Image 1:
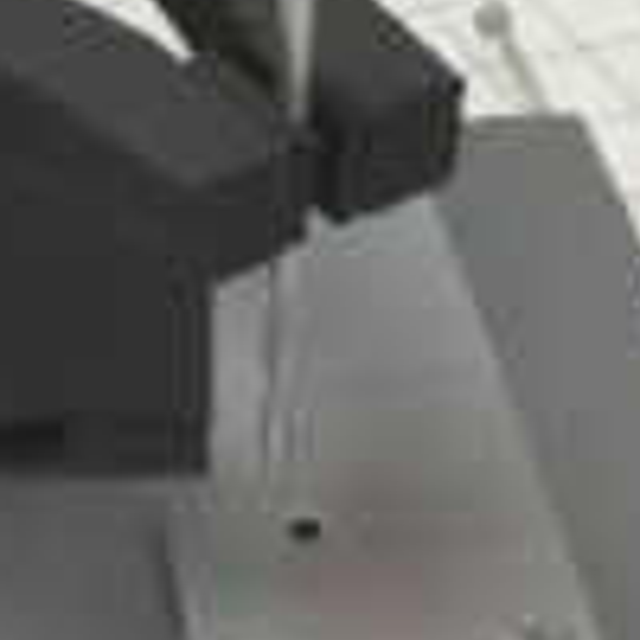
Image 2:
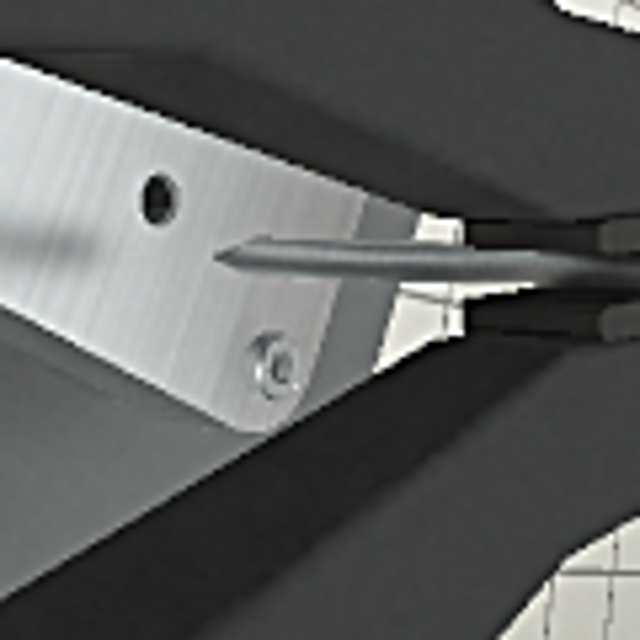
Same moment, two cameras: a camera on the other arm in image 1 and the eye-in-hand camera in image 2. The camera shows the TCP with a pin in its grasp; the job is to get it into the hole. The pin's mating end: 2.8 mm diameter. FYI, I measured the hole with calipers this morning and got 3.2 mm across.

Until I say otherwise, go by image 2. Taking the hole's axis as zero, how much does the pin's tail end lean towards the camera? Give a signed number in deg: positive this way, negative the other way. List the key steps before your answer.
Leading end at (215, 257)
30 mm back along its center line: (542, 264)
If it were straight, that would be at (566, 274)
The difference has a component of 22.6 px nearer to the camera
At about 8.4 px/mm, that's 22.6 / 8.4 = 2.7 mm
Its tail end leans asin(2.7 / 30) = 5° that way, so its leading end points further from the camera
=> +5
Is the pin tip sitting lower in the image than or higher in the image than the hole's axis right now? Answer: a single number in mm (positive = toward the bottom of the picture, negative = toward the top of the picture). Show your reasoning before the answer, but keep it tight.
Leading end at (215, 257), hole at (160, 200)
Gap along the axis ≈ 5.2 mm
Pushed straight in, it lands at (162, 254)
Its miss has a component of 53.7 px toward the bottom of the picture
Scale that way ≈ 13.64 px/mm
Offset = 53.7 / 13.64 = 3.9 mm
=> +3.9
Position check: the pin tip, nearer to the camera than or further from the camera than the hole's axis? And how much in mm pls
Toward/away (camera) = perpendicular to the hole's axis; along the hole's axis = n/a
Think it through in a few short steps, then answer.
Image 2: leading end at (215, 257), hole at (160, 200)
Image 1: leading end at (275, 504), hole at (305, 526)
Let g be the gap along the axis, d the offset away from image 2's camera, and s the offset downward in image 2
s ≈ 3.9 mm
In image 2 it looks 4.1 mm out along the axis: 0.72 g + 0.69 d - 0.01 s = 4.1
In image 1 it looks 1.6 mm out along the axis: 0.7 g - 0.56 d - 0.44 s = 1.6
Solving: g = 5.2 mm, d = 0.6 mm
=> 0.6 mm further
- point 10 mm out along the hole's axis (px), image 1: (314, 444)
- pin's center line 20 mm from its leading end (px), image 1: (283, 314)
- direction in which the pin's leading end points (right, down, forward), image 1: [0.01, 0.74, 0.68]
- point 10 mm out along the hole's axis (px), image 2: (264, 203)
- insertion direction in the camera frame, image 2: [-0.86, 0.00, 0.50]
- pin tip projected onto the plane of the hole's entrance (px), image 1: (271, 545)
